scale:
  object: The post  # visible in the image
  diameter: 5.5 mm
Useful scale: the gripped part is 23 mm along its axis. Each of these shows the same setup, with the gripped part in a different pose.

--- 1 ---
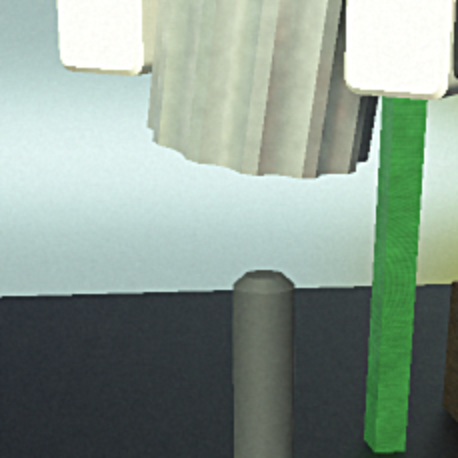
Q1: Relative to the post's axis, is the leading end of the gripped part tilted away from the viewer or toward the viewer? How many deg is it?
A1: away, 7°

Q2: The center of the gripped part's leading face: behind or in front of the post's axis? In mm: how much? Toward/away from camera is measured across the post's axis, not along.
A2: in front, 1 mm

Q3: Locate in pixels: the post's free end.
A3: (263, 274)

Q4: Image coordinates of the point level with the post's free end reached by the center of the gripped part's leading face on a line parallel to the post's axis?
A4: (258, 277)

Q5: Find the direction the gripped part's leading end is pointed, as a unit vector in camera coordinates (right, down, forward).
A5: [-0.13, 0.84, 0.53]

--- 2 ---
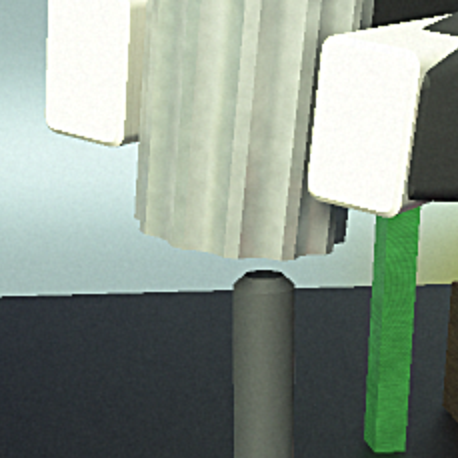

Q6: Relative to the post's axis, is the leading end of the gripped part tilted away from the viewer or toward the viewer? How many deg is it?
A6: away, 4°

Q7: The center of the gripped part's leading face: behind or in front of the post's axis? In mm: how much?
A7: behind, 3 mm

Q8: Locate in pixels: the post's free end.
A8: (263, 274)

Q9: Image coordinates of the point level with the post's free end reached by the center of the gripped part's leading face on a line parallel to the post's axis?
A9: (240, 266)

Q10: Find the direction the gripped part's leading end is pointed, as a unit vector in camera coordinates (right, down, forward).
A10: [-0.10, 0.87, 0.48]

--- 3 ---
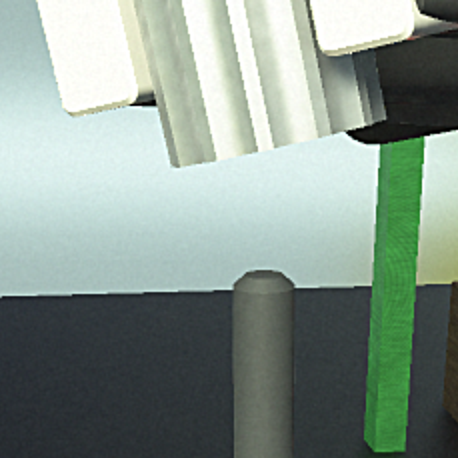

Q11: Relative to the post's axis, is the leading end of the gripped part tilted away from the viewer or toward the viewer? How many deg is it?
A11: toward, 7°

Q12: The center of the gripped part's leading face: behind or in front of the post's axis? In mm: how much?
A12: behind, 1 mm

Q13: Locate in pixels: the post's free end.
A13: (263, 274)

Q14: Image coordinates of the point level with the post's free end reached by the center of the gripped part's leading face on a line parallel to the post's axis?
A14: (277, 273)

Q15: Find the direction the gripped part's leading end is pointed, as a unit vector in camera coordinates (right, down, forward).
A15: [0.21, 0.93, 0.30]
